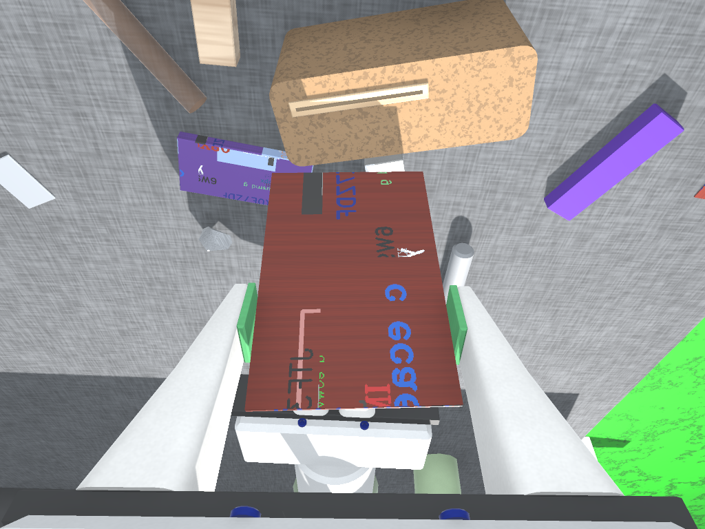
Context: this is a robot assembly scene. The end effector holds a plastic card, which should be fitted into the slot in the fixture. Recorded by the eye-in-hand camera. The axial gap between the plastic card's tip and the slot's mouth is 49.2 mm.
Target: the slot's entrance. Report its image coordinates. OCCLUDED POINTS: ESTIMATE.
(358, 101)
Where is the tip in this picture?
(347, 172)
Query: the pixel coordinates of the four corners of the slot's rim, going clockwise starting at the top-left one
(296, 108), (421, 90), (421, 94), (297, 111)
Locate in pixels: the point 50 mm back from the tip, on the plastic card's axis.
(351, 288)
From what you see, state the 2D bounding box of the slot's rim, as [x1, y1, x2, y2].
[296, 90, 421, 111]
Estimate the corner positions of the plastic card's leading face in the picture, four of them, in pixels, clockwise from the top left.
(275, 172), (419, 171), (418, 172), (276, 174)
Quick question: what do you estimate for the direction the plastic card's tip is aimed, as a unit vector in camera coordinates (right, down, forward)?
[-0.03, -0.80, 0.60]
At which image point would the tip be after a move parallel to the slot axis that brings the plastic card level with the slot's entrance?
(349, 105)
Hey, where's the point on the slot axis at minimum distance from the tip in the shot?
(358, 168)
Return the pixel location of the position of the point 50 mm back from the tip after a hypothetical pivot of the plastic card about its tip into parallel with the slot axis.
(344, 276)
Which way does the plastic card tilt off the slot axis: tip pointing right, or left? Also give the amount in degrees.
Left, 2°
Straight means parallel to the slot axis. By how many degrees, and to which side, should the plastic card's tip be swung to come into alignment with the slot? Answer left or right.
2 degrees, right
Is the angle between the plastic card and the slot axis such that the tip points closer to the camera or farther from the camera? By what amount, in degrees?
Closer, 6°
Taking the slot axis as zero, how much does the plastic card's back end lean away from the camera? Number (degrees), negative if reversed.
6
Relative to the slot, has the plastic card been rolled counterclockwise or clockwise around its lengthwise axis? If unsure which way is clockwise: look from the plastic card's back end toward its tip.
Clockwise
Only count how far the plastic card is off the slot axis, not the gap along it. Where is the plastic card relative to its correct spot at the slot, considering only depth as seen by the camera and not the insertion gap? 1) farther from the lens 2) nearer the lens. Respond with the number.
1
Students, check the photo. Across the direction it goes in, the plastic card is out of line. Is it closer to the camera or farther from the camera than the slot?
Farther
